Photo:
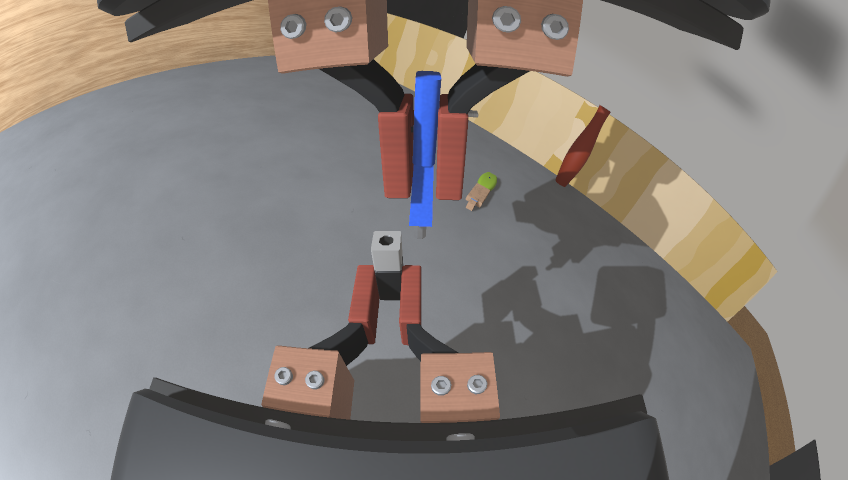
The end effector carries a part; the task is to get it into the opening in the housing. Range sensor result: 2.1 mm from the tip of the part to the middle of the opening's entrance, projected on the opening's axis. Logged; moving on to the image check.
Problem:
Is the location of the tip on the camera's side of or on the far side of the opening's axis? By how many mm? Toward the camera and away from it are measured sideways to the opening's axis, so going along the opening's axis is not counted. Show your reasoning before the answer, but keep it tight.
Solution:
Tip at [419, 235], opening at [386, 240]
Gap along the axis ≈ 2.1 mm
Pushed straight in, it lands at [419, 240]
Its miss has a component of 2.4 px towards the camera
Scale that way ≈ 2.46 px/mm
Offset = 2.4 / 2.46 = 1.0 mm
Answer: Camera's side, 1.0 mm

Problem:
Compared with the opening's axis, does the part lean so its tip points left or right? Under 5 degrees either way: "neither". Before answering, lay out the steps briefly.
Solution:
Tip at [419, 235]
30 mm back along its center line: [425, 133]
If it were straight, that would be at [418, 132]
The difference has a component of 6.4 px right
At about 4.63 px/mm, that's 6.4 / 4.63 = 1.4 mm
Its tail end leans asin(1.4 / 30) = 3° that way, so its tip points left
Answer: neither
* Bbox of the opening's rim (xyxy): [379, 235, 393, 245]
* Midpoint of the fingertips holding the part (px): [424, 182]
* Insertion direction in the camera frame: [0.00, 0.73, 0.69]
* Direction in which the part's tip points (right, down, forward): [-0.05, 0.72, 0.69]
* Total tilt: 3 degrees
